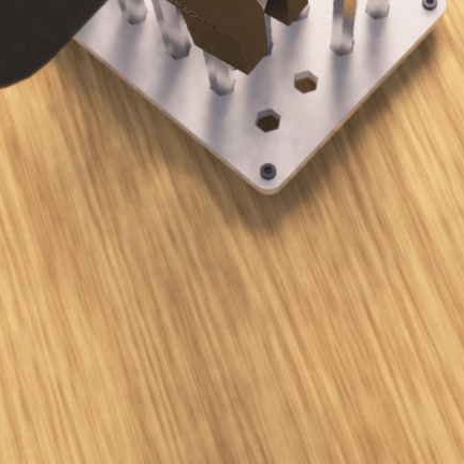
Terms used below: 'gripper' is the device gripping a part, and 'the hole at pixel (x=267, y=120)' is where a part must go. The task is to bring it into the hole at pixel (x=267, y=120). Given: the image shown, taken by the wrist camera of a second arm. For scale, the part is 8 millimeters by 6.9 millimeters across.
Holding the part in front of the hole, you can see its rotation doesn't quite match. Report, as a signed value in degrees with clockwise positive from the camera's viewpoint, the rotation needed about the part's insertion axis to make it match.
+7 degrees

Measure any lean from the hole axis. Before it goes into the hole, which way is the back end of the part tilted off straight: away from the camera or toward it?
The back end is tilted 10° toward the camera.

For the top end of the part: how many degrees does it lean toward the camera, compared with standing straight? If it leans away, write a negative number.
+10°

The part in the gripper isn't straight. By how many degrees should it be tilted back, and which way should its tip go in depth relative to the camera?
10°, tip toward the camera

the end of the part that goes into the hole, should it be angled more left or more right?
right

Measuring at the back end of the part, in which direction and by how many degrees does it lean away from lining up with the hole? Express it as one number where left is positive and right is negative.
-9°

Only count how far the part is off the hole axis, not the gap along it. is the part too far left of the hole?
yes

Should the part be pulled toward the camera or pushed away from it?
pulled

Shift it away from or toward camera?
Toward
